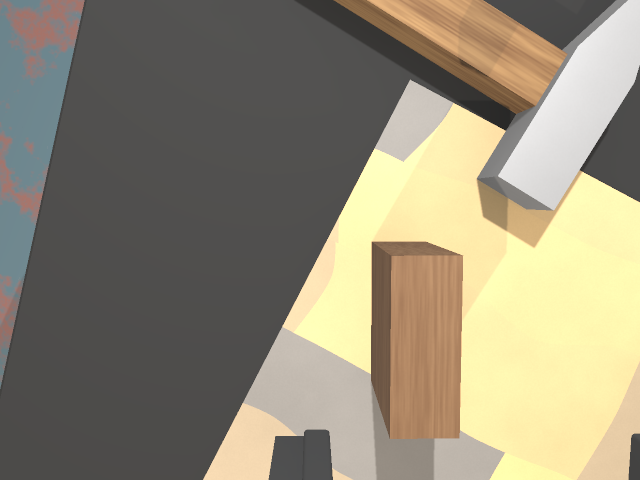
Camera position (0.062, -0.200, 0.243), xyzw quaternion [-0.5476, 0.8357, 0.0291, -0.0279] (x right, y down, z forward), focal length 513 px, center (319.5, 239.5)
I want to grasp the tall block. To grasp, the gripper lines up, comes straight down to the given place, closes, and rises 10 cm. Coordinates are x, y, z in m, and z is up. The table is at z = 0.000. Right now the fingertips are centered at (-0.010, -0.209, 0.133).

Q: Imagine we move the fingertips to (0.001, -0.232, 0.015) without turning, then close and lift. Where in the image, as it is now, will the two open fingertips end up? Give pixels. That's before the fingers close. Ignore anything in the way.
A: (356, 292) and (504, 295)

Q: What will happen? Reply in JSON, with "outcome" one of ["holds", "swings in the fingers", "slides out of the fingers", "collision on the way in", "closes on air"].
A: {"outcome": "holds"}
